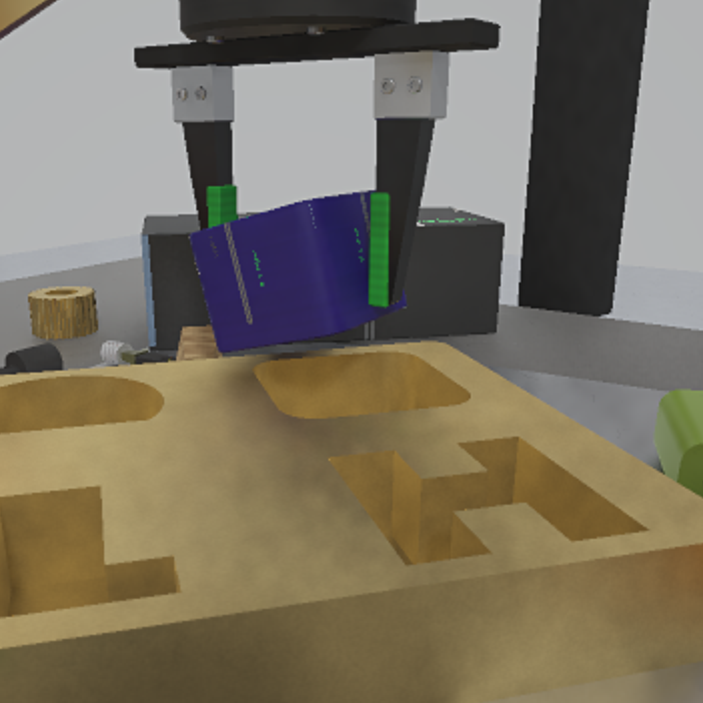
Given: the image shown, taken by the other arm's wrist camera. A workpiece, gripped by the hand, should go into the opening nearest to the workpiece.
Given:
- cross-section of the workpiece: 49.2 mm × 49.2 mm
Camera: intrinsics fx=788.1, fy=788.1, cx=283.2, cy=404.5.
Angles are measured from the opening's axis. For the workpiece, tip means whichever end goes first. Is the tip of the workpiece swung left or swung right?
It's swung right.
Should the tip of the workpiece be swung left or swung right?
It should be swung left.
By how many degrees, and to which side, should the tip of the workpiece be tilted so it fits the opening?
13.0° to the left
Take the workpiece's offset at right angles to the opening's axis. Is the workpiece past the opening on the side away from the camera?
Yes
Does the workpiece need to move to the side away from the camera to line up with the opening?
No
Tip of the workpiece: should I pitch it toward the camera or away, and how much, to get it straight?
Away, 8.6°
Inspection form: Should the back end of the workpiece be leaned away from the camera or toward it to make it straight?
The back end should be leaned 8.6° toward the camera.
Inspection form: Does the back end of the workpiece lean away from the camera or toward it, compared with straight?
The back end leans 8.6° away from the camera.
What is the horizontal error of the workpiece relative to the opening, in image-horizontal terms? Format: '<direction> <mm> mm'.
left 13 mm
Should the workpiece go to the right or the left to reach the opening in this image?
The right
